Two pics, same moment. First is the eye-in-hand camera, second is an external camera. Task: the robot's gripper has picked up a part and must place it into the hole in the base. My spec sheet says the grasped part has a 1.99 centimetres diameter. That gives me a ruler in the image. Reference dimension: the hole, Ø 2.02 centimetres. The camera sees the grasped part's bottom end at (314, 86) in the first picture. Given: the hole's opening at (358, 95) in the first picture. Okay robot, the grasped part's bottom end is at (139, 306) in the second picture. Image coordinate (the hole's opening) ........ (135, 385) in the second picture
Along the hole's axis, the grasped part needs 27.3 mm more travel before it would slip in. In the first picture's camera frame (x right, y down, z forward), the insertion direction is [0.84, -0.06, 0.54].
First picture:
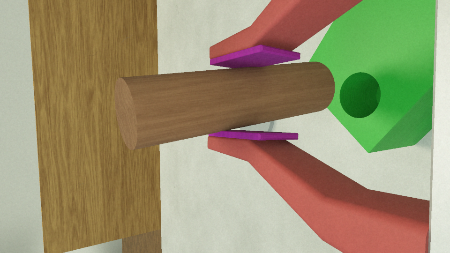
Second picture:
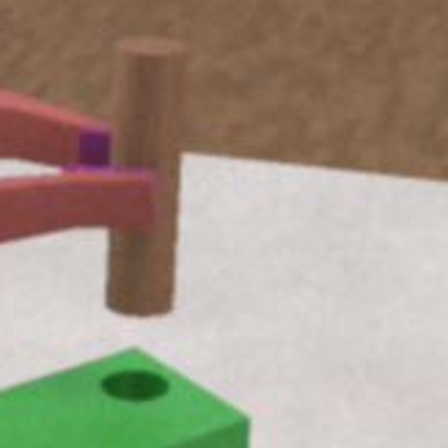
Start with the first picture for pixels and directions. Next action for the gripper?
Swing the part's tail end 6° toward the top of the picture, pivoting on its tip. Move the part 3.4 mm toward the bottom of the picture and 1.4 mm toward the viewer. Then push it straight in.
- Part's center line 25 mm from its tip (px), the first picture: (265, 93)
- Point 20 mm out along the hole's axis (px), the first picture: (328, 95)
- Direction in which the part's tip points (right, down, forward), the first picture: [0.83, -0.17, 0.52]
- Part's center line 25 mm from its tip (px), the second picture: (143, 221)
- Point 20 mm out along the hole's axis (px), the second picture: (136, 323)
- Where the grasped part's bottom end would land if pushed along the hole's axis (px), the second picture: (137, 391)
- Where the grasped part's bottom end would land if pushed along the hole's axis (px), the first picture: (356, 87)
